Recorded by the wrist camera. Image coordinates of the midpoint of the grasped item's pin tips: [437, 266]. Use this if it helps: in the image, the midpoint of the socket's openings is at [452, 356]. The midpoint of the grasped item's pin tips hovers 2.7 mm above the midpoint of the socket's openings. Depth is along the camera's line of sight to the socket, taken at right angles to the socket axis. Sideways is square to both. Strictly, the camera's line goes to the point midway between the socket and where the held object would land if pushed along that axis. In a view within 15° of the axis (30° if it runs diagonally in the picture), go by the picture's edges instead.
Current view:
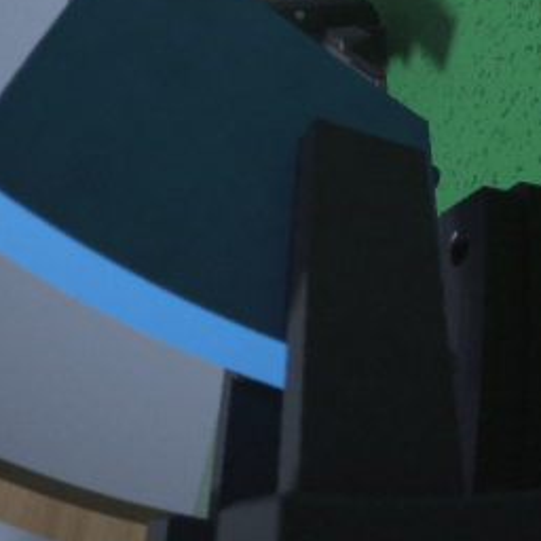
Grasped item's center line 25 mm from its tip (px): [324, 209]
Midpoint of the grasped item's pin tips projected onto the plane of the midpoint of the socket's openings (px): [451, 269]
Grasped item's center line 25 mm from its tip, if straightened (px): [296, 237]
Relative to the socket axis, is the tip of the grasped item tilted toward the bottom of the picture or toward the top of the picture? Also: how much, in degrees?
Down, 11°
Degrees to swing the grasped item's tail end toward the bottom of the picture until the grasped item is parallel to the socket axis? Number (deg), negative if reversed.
11
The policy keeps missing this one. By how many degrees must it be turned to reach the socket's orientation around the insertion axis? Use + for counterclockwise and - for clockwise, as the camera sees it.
-17°
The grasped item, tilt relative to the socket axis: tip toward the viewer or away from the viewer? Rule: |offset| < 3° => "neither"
Away
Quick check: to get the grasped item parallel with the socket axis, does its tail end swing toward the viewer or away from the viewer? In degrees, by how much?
Away, 18°
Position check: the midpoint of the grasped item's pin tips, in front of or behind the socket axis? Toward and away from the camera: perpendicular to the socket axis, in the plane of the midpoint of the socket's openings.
Behind
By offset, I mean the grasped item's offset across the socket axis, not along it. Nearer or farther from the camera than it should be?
farther
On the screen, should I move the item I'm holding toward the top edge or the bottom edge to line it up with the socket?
bottom
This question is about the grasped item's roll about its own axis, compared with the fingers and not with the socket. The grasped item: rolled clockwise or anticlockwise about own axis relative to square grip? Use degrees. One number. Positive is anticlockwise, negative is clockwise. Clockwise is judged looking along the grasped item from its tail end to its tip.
0
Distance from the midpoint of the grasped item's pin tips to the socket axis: 16.2 mm
